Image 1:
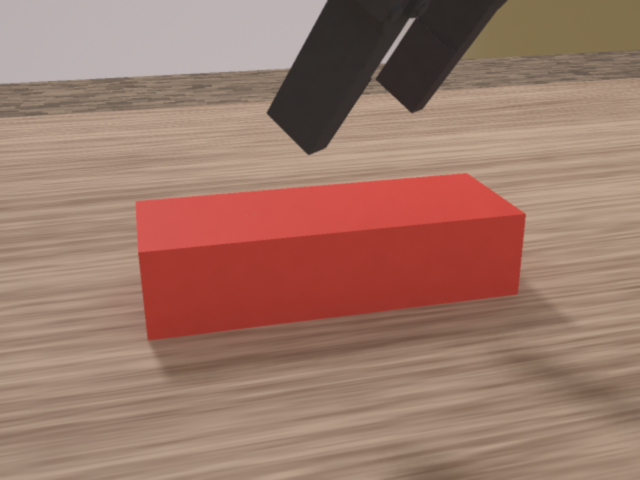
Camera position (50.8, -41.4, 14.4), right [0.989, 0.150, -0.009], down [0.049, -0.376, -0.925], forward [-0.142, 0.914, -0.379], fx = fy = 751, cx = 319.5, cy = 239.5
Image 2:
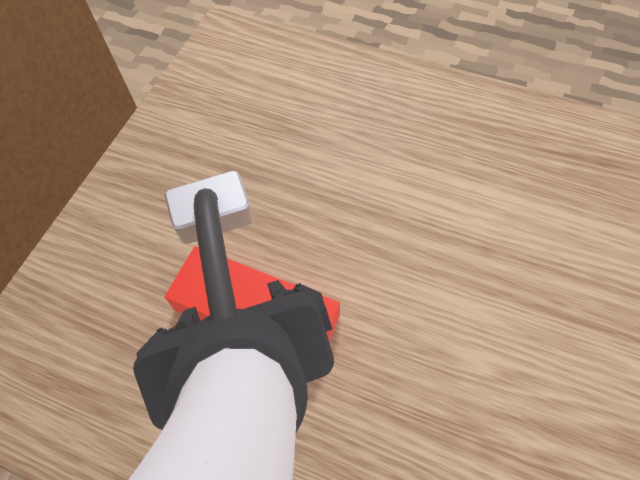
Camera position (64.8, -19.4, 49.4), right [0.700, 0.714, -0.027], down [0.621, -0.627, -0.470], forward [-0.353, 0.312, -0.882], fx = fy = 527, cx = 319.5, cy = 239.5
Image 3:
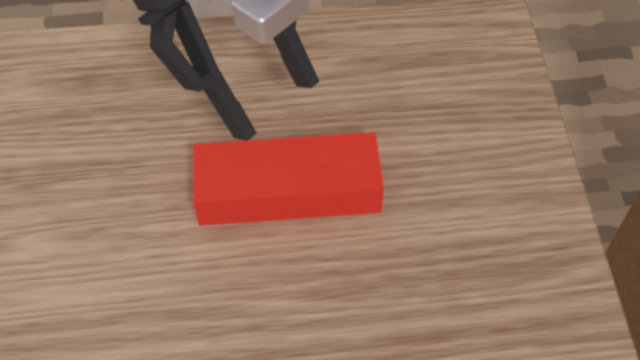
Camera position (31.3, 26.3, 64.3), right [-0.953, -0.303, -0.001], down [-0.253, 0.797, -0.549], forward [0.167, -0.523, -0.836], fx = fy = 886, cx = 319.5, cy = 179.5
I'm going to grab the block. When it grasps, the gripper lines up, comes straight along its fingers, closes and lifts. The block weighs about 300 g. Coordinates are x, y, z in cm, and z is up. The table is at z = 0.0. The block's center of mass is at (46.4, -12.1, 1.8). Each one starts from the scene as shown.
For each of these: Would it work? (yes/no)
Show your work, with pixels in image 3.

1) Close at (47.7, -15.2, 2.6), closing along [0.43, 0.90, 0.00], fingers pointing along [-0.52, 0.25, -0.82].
Open fingertips: (259, 162) and (309, 120)
Their height above the table: 2.6 cm
Way in: a finger hits the block at (233, 148).
Answer: no

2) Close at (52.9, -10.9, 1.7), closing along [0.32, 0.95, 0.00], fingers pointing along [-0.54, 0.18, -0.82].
Open fingertips: (187, 195) and (233, 147)
Their height above the table: 1.7 cm
Way in: clear.
The fingers overlap it by 2.7 cm from their tips.
They meet a corner or a slope.
That's too steep for friction to hold.
Answer: no
